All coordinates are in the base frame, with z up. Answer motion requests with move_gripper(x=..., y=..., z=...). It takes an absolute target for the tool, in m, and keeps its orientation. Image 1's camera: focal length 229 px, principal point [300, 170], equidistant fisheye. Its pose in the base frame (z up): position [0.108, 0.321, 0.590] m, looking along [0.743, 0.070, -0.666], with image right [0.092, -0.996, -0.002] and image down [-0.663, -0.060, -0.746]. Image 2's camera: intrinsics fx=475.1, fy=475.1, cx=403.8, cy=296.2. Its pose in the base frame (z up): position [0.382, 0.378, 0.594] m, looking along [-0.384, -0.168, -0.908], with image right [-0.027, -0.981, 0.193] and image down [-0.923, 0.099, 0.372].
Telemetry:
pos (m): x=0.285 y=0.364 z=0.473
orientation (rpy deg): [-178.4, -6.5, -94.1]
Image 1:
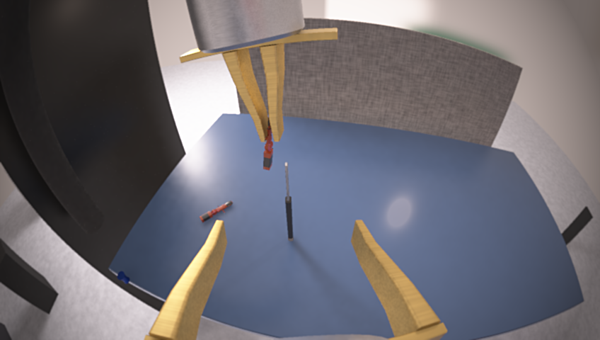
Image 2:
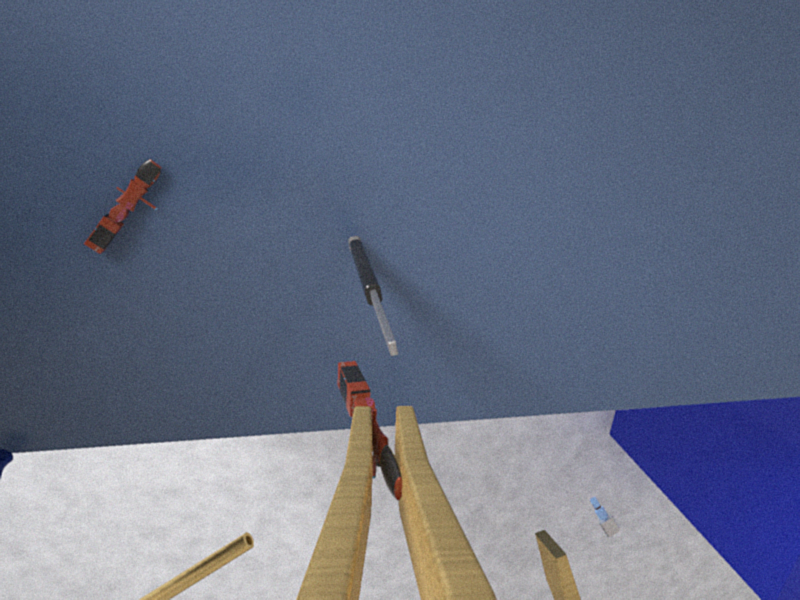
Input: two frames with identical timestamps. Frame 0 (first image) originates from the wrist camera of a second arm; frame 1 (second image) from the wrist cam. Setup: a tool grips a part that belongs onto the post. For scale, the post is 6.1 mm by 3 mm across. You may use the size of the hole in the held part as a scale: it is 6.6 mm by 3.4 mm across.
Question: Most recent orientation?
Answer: [-178.4, -6.5, -94.1]
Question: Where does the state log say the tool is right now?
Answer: x=0.285 y=0.364 z=0.473
